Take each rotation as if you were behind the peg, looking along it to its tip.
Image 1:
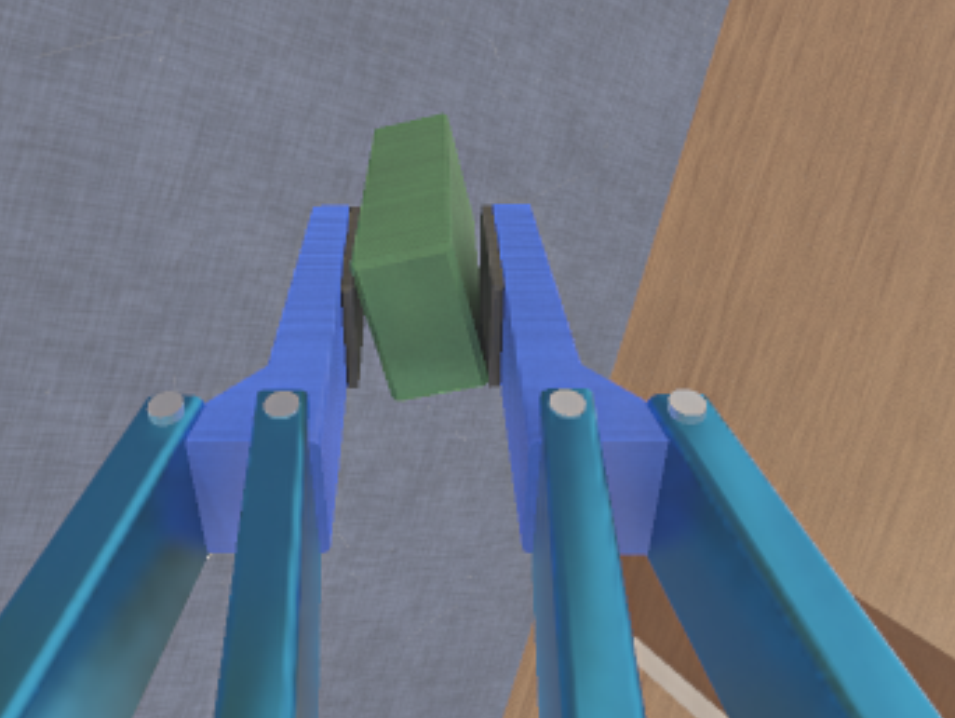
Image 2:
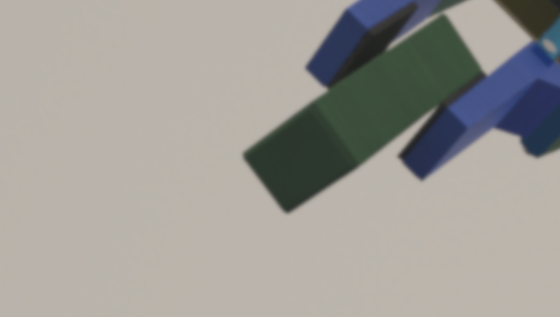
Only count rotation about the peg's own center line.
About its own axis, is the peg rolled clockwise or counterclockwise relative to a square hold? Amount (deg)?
Counterclockwise, 13°

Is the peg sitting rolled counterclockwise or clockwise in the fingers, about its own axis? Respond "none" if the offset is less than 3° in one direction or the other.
Counterclockwise
